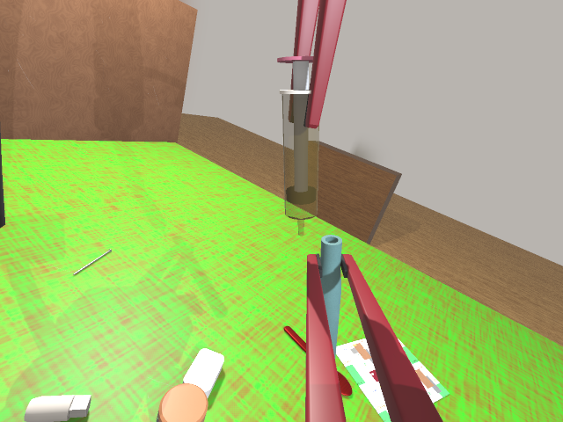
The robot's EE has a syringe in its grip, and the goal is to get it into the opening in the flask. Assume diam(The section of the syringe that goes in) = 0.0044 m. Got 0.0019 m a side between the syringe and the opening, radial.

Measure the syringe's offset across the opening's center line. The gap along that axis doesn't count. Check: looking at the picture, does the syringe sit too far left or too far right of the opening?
Too far left
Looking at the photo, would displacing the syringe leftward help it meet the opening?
No
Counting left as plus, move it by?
-19.5 mm
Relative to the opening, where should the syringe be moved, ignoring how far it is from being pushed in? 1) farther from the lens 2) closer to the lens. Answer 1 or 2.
2
